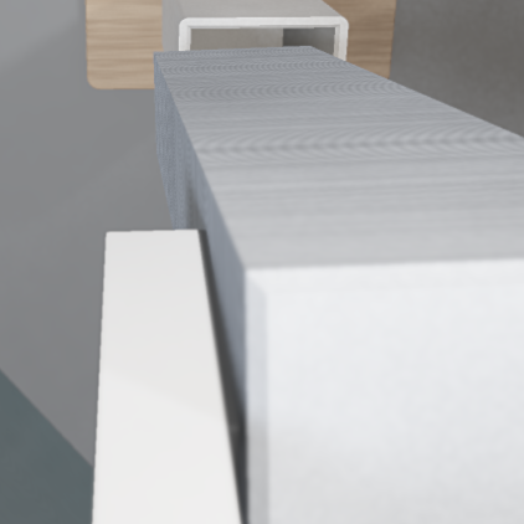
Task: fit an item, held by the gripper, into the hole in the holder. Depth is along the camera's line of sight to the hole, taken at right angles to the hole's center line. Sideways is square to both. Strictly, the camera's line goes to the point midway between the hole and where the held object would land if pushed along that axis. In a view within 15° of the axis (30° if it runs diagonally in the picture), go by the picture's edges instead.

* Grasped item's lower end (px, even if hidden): (231, 98)
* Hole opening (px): (261, 75)
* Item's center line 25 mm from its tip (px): (249, 119)
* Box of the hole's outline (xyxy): [189, 28, 336, 121]
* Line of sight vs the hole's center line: 19 degrees
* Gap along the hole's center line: 0.0215 m
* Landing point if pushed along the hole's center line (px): (221, 74)
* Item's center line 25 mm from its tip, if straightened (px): (247, 135)

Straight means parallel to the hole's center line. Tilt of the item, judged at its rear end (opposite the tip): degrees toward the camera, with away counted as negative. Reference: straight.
7°

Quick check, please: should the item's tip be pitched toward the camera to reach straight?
Yes

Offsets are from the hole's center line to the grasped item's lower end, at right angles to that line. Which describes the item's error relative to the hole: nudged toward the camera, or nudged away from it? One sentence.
It's nudged toward the camera.

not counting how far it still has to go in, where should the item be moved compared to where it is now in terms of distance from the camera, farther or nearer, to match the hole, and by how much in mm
farther, 5.4 mm

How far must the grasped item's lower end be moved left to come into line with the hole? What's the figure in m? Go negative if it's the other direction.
-0.0092

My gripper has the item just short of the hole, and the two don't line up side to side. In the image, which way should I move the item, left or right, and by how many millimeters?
Right, 9.2 mm

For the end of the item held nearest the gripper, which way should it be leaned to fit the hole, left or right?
left

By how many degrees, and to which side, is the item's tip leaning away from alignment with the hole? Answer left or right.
4 degrees, left

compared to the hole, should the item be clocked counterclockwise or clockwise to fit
clockwise

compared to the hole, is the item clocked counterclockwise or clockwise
counterclockwise
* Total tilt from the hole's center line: 8 degrees
